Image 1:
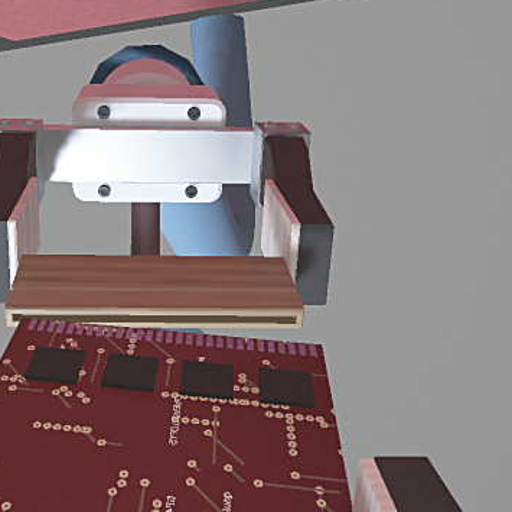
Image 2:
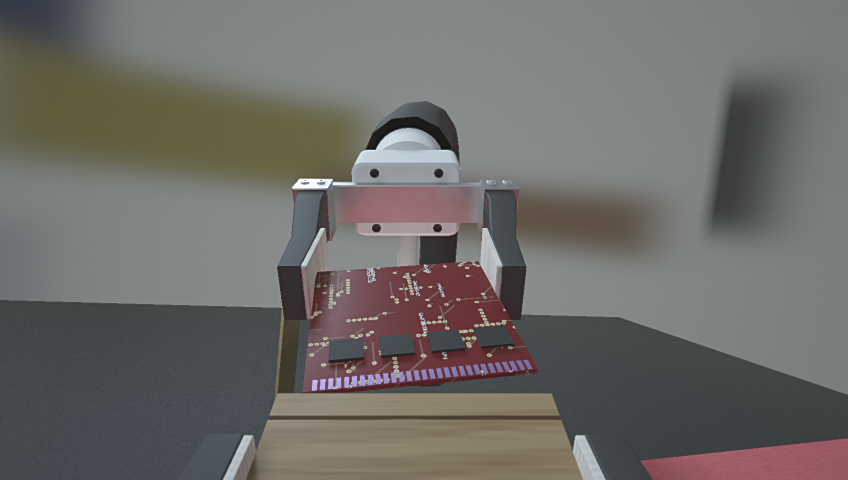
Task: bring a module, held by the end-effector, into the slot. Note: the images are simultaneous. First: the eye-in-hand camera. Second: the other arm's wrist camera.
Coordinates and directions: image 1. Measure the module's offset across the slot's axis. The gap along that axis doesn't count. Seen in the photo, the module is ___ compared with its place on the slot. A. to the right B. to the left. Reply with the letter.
A
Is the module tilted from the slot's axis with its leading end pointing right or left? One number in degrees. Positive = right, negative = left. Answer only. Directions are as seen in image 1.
+8
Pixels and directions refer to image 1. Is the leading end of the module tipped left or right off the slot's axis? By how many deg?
Right, 8°
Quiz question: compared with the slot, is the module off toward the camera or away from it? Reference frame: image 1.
Toward it
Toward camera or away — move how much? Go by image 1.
2.0 mm away from the camera.
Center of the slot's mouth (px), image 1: (155, 318)
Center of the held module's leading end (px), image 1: (168, 333)
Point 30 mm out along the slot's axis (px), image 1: (158, 422)
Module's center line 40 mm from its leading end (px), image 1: (141, 500)
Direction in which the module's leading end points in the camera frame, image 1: [0.12, -0.38, 0.91]
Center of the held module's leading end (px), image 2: (424, 383)
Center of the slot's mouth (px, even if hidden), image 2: (414, 400)
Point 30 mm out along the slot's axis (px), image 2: (414, 324)
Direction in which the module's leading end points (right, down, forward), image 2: [0.14, 0.44, -0.89]
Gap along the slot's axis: 8.0 mm
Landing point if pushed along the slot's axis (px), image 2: (424, 406)
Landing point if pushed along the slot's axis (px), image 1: (166, 310)
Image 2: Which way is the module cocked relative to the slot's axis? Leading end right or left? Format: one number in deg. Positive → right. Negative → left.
+8
